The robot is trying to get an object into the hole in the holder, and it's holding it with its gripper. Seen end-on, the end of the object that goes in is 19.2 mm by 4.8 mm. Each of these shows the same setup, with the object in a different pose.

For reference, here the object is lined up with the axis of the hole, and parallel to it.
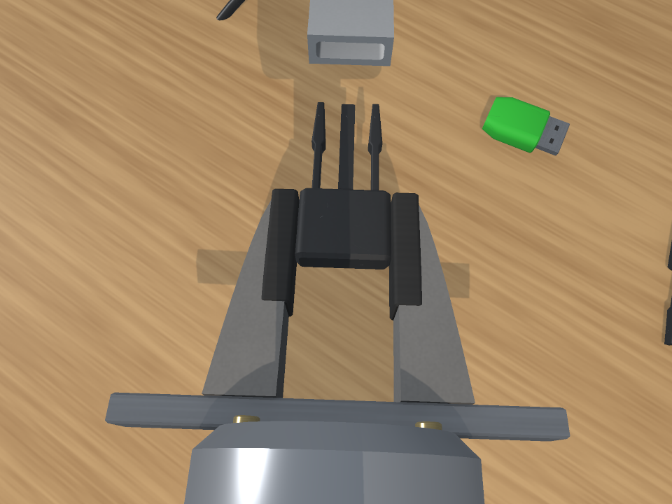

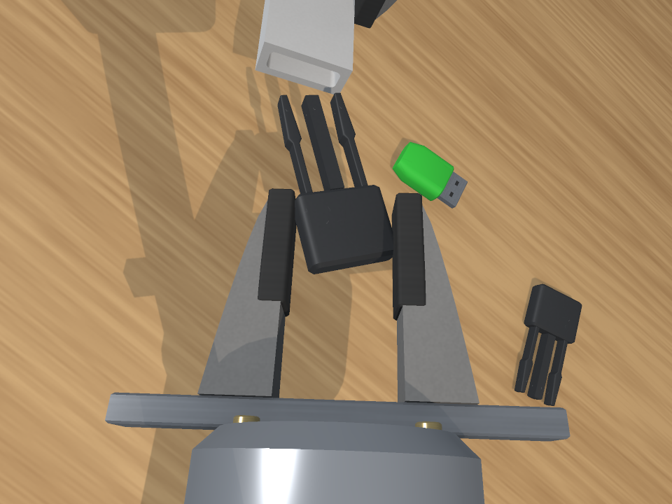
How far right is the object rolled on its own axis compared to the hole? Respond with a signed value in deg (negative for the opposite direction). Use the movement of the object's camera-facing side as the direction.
-5

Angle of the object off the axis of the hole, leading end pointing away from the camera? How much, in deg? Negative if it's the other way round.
-8

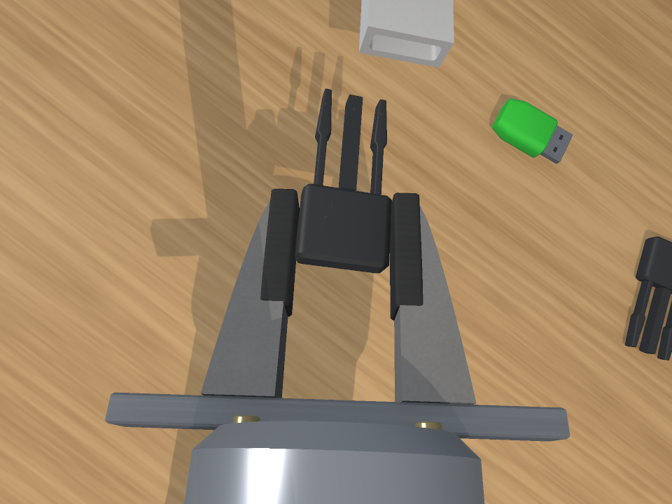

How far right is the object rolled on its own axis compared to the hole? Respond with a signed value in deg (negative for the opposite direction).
1

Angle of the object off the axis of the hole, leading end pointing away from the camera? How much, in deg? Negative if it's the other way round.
-1

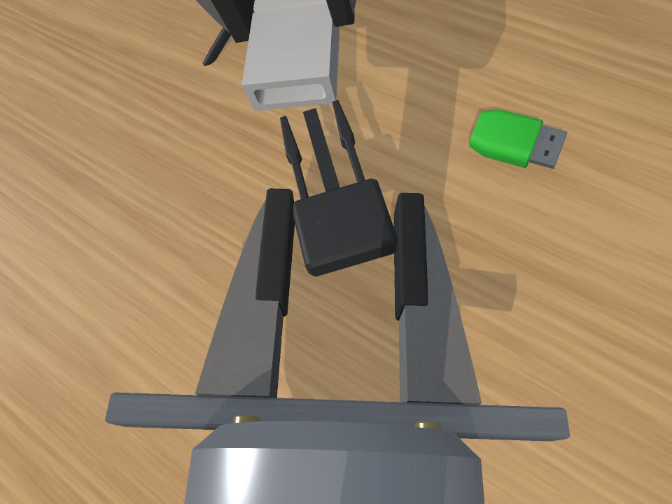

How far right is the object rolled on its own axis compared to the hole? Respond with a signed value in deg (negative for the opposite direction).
1

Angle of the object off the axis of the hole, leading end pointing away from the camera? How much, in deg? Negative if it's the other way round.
5

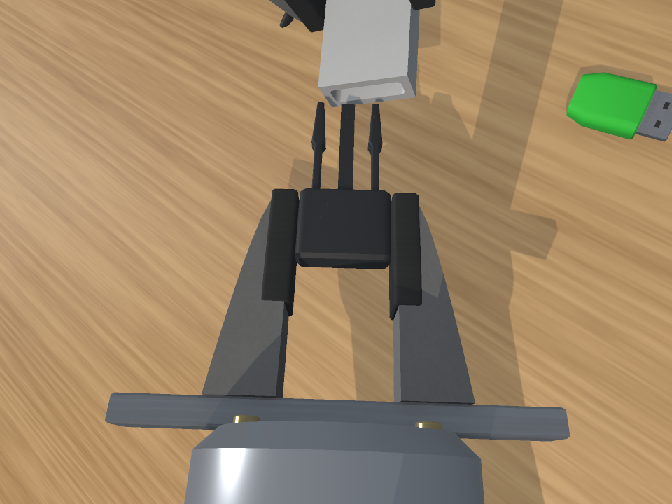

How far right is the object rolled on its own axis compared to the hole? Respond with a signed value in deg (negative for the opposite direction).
19

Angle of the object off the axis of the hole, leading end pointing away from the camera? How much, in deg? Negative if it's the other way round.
12

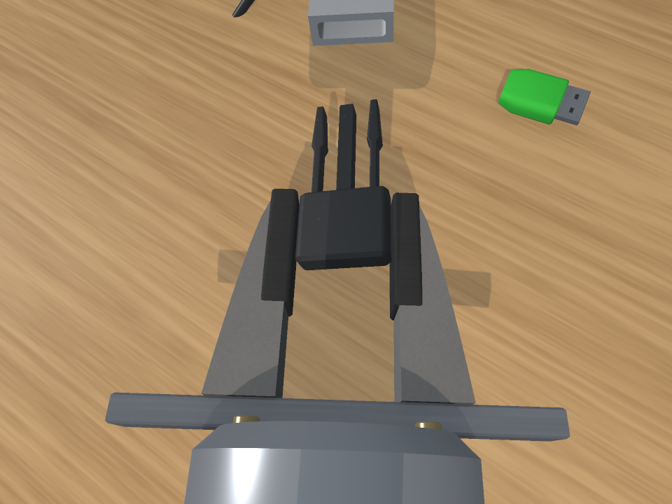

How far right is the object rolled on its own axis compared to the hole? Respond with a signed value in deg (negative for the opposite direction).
-8

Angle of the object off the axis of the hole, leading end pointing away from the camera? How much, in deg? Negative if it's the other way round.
0

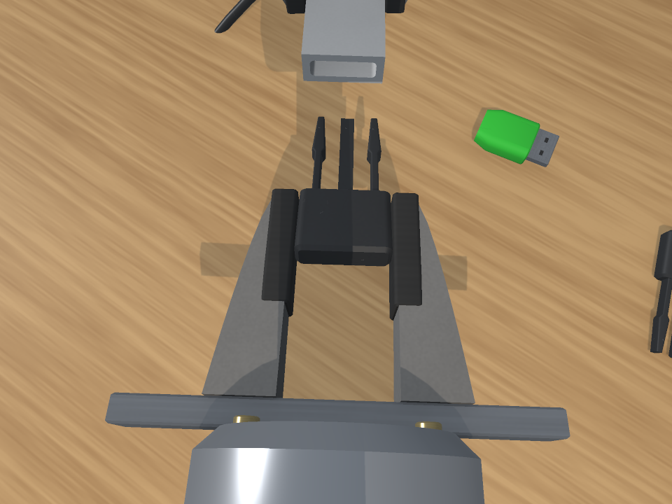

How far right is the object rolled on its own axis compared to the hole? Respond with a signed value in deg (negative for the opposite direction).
0

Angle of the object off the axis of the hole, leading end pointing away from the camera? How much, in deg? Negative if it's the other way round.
11

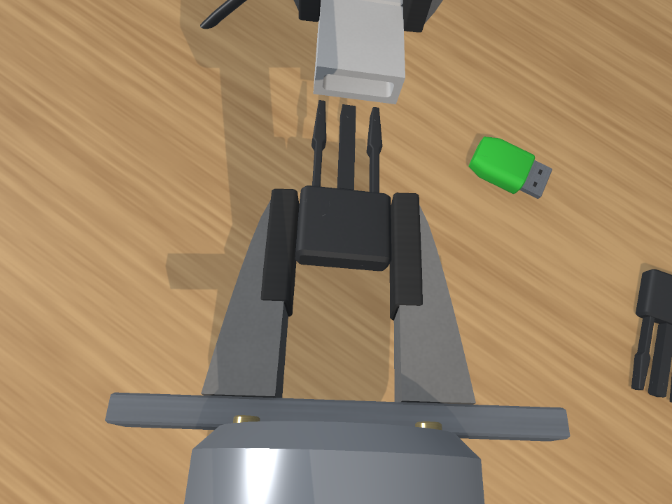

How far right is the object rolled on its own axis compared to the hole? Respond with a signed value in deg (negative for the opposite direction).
0

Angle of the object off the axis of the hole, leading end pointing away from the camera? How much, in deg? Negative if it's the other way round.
0
